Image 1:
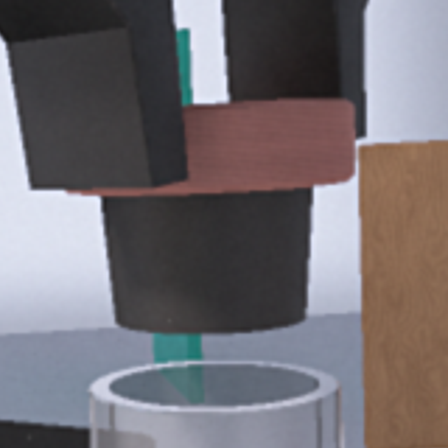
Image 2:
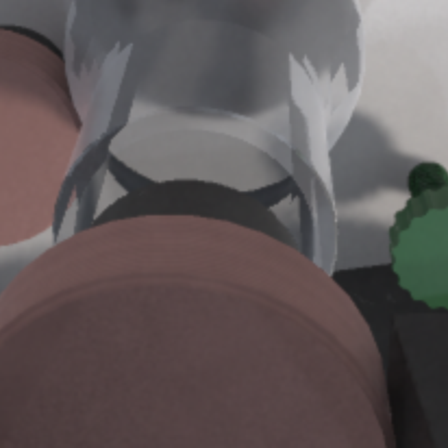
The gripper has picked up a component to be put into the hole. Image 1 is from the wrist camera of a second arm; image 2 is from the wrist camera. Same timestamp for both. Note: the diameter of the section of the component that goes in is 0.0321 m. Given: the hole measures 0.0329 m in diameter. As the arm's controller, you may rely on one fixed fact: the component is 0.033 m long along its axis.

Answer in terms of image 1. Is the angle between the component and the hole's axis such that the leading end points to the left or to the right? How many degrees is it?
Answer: 0 degrees
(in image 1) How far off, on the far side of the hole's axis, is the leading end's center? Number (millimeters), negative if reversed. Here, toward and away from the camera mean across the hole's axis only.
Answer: 0
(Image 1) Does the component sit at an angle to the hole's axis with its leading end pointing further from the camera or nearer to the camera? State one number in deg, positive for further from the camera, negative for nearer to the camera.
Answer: 0
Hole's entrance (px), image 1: x=212, y=383
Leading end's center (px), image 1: x=209, y=318
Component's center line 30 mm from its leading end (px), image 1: x=202, y=126
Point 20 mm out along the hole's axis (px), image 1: x=208, y=257
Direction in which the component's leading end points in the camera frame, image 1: [0.05, 0.99, 0.09]
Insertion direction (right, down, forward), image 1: [0.05, 0.99, 0.09]
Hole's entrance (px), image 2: x=193, y=239
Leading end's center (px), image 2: x=189, y=284
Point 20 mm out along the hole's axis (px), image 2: x=183, y=331
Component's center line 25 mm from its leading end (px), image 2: x=175, y=421
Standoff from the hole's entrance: 10 mm
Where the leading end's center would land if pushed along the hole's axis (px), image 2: x=194, y=240
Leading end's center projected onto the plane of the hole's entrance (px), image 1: x=211, y=383
